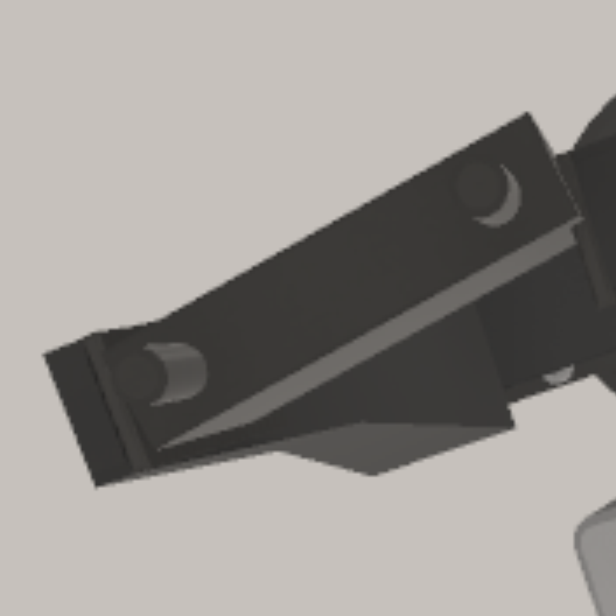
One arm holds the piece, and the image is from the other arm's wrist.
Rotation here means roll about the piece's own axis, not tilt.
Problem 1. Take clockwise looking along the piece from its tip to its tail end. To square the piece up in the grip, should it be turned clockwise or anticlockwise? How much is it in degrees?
Clockwise, 9 degrees
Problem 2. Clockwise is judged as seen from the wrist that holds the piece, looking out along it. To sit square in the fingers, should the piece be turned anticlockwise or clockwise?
Anticlockwise
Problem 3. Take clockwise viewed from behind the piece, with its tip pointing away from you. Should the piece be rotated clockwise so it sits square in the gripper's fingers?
No
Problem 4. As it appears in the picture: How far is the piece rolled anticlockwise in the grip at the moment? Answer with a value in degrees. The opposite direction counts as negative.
9
